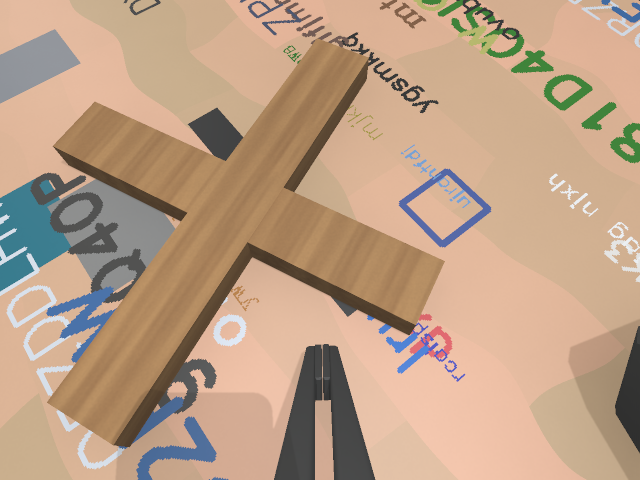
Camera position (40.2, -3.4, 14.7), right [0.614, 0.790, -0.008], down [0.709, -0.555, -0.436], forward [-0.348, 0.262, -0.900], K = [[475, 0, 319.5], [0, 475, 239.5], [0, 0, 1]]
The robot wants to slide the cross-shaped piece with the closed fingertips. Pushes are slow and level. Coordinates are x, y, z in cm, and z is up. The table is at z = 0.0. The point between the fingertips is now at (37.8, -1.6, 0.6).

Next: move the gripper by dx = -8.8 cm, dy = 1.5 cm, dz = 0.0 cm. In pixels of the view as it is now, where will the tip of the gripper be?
(206, 138)

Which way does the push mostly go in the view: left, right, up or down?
up

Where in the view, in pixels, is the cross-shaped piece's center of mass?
(238, 208)

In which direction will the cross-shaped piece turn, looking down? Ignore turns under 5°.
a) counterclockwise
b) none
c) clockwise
b
